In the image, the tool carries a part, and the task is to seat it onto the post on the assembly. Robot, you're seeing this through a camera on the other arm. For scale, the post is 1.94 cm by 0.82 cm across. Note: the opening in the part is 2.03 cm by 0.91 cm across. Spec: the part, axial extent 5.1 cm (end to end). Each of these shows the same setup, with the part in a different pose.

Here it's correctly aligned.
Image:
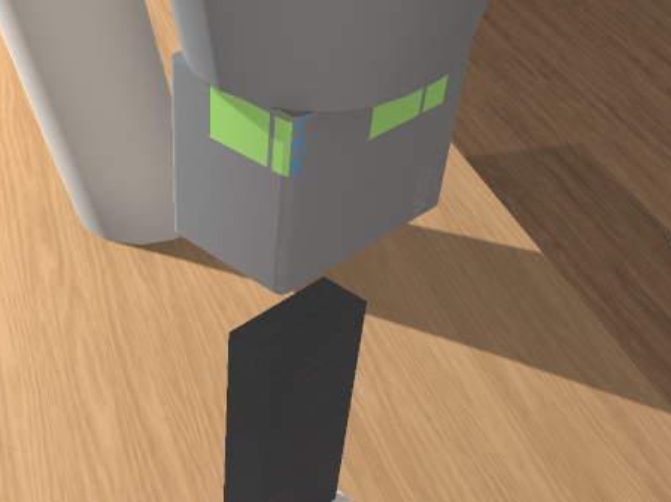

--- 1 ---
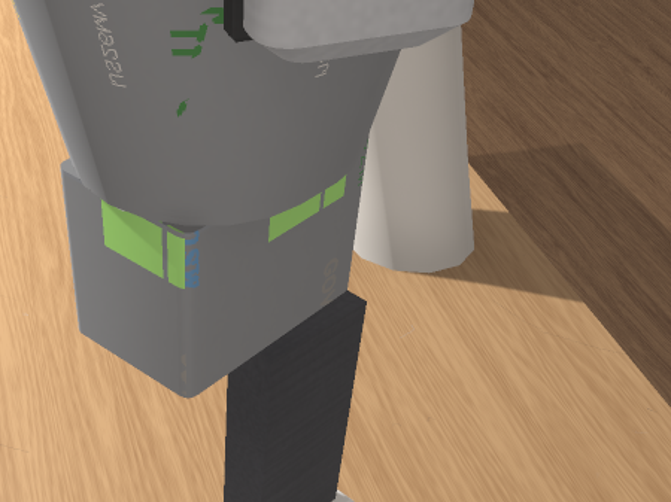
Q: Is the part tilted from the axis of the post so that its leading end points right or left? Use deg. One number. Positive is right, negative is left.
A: 0

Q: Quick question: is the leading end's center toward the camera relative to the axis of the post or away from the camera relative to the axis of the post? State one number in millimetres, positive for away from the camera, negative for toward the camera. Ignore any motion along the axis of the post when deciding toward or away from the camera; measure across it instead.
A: -11.6
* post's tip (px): (299, 316)
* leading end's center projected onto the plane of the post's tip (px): (215, 366)
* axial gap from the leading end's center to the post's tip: 9.1 mm

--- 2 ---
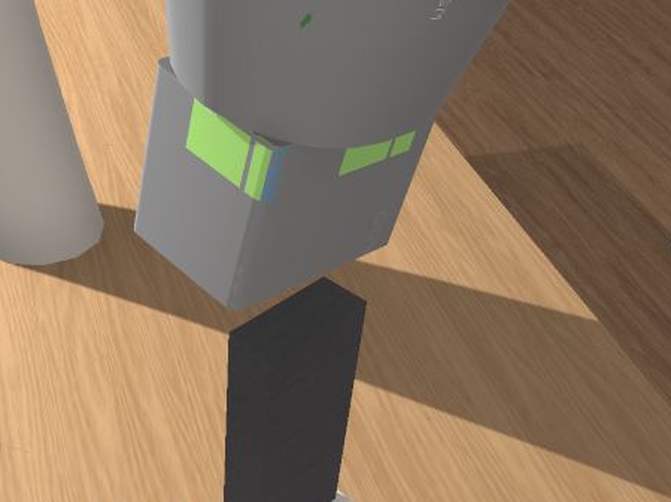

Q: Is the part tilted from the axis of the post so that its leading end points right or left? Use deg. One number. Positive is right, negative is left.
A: -10
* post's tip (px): (299, 316)
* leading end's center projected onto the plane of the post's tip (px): (260, 314)
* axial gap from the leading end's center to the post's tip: 12.2 mm

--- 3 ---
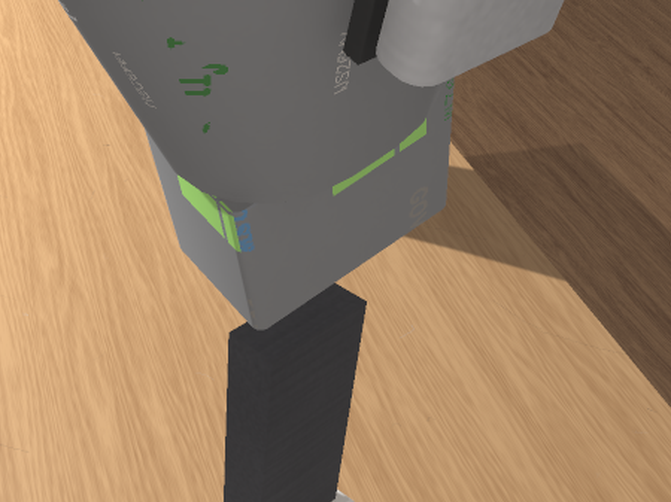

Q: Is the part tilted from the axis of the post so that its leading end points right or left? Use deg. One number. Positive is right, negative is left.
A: +8

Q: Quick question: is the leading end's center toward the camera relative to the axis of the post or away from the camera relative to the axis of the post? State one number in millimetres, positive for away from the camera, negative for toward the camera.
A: +2.1
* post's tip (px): (299, 316)
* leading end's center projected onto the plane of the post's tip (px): (302, 307)
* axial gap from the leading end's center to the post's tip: 12.9 mm

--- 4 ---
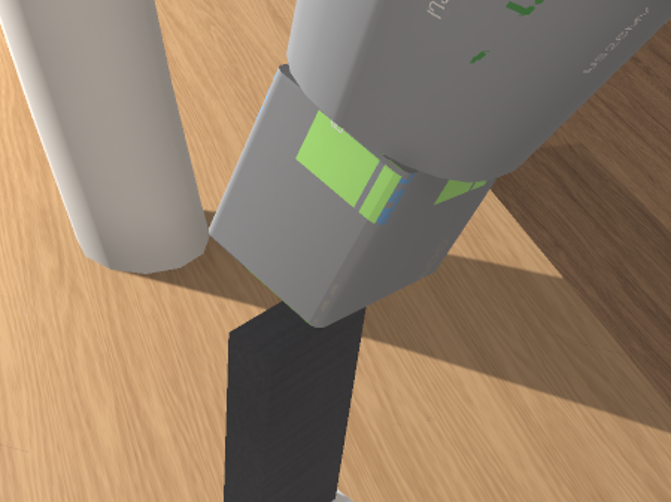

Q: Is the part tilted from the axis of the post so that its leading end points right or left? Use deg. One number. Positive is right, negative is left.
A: -20

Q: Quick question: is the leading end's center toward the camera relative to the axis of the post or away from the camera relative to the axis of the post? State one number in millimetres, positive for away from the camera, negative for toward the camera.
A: -1.2
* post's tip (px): (299, 316)
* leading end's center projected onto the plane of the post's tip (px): (319, 324)
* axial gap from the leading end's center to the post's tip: 11.3 mm

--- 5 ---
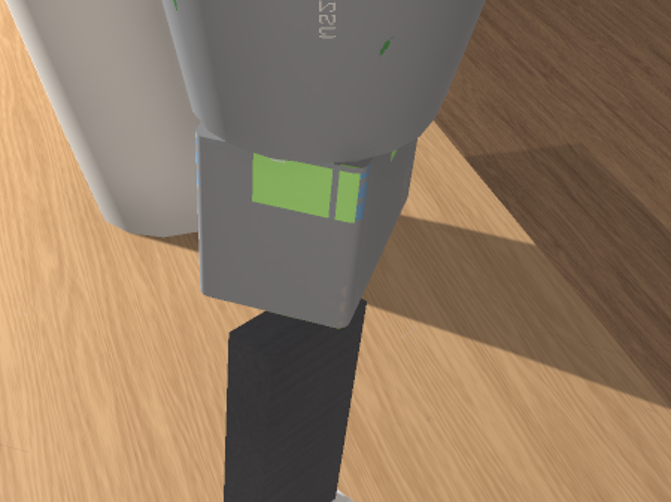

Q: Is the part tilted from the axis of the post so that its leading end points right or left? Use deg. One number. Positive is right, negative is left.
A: +1

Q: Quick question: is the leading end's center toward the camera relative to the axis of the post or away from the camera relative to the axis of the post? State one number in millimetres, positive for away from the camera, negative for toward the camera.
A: 0.0
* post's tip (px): (299, 316)
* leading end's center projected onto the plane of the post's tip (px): (301, 316)
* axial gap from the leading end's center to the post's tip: 11.8 mm

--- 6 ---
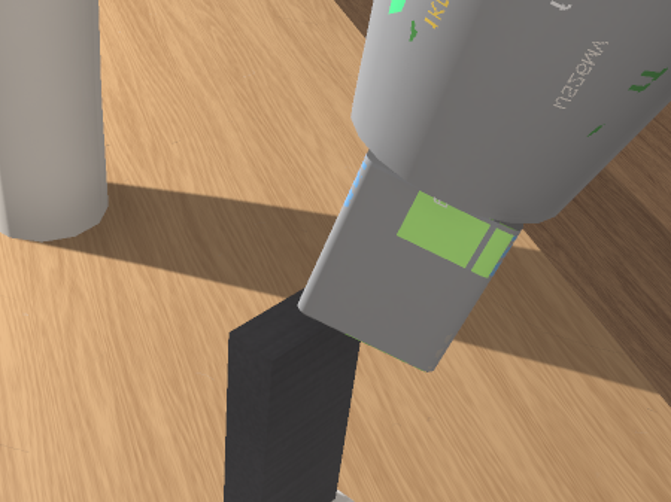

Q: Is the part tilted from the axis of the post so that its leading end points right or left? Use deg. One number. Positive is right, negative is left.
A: -16

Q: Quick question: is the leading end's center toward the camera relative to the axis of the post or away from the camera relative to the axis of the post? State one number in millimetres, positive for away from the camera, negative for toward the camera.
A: +2.6
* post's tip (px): (299, 316)
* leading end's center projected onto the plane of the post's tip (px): (380, 314)
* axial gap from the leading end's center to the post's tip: 4.7 mm

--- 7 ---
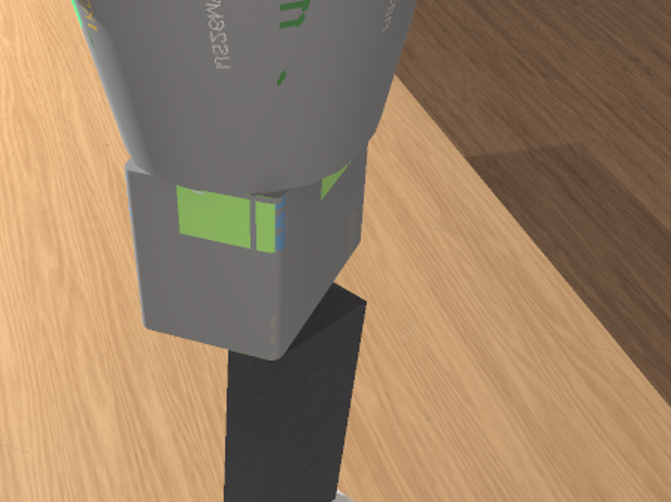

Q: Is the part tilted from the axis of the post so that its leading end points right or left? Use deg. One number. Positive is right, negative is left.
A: +3

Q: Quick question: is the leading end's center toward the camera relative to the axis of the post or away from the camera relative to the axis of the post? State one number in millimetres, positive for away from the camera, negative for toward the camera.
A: -2.0
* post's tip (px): (299, 316)
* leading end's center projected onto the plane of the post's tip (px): (254, 322)
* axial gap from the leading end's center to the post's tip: 6.6 mm
